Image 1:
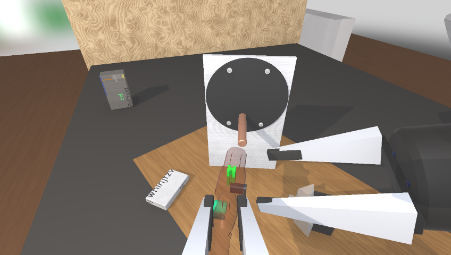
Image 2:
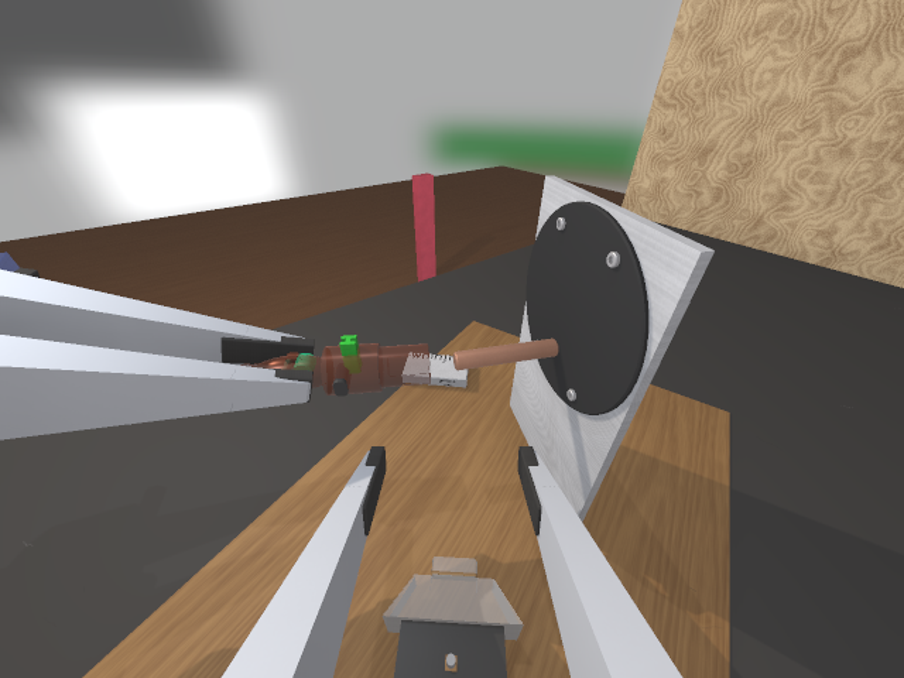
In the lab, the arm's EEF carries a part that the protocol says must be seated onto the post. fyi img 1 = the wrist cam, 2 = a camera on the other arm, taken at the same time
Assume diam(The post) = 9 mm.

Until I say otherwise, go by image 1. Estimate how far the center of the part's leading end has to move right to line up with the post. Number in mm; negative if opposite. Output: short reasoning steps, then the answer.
Leading end at (236, 154), post at (242, 144)
Gap along the axis ≈ 11.4 mm
Pushed straight on, it lands at (236, 146)
Its miss has a component of 5.1 px left
Scale that way ≈ 1.0 px/mm
Offset = 5.1 / 1.0 = 5.1 mm
Answer: +5.1
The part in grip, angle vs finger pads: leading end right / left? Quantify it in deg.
right, 10°
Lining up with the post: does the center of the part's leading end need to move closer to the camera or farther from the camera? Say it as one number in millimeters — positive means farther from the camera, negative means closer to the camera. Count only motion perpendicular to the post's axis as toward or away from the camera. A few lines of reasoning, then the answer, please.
Image 1: leading end at (236, 154), post at (242, 144)
Image 2: leading end at (429, 363), post at (454, 361)
Let g be the gap along the axis, d the offset away from image 1's camera, and s the offset to the right in image 1
s ≈ -5.1 mm
In image 1 it looks 10.0 mm out along the axis: 0.65 g + 0.76 d + 0.01 s = 10.0
In image 2 it looks 12.3 mm out along the axis: 0.98 g + 0.12 d - 0.14 s = 12.3
Solving: g = 11.4 mm, d = 3.5 mm
Answer: -3.5
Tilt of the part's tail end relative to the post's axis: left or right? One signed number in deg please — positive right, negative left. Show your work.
Leading end at (236, 154)
50 mm back along its center line: (228, 197)
If it were straight, that would be at (234, 198)
The difference has a component of 6.5 px left
At about 1.29 px/mm, that's 6.5 / 1.29 = 5.0 mm
Its tail end leans asin(5.0 / 50) = 6° that way, so its leading end points right
Answer: -6
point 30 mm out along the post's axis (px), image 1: (241, 166)
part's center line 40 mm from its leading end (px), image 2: (344, 369)
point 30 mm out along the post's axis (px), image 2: (390, 370)
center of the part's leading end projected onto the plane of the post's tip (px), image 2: (452, 360)
